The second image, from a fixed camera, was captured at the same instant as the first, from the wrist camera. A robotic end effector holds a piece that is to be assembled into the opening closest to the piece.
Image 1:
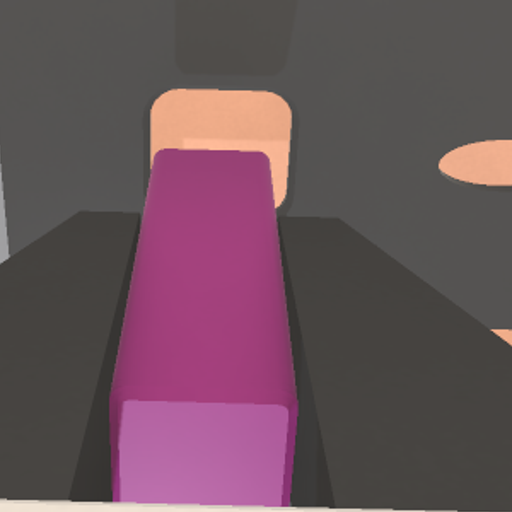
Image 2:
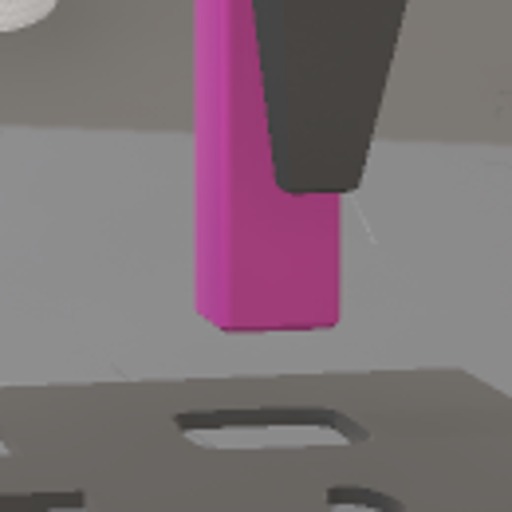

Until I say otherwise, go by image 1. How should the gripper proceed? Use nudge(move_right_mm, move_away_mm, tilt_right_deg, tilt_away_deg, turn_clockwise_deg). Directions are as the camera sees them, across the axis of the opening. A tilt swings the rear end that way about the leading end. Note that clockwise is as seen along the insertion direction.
nudge(1.1, -0.1, 0, 0, 0)
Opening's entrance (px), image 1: (219, 158)
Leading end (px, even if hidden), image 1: (210, 199)
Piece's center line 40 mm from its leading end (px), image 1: (203, 409)
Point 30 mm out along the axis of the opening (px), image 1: (219, 270)
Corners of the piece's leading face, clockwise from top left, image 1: (159, 151), (264, 154), (258, 245), (160, 242)
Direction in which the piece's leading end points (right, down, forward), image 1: [0.02, -0.45, 0.90]
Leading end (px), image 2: (266, 322)
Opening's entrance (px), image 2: (268, 427)
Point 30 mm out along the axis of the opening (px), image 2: (270, 180)
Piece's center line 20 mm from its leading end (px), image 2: (267, 156)
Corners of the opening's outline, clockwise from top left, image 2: (169, 414), (326, 407), (373, 441), (207, 448)
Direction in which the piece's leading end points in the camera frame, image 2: [0.03, 0.98, 0.18]
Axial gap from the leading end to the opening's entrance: 12.7 mm
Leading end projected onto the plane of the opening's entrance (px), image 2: (265, 425)
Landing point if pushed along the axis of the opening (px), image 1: (211, 159)
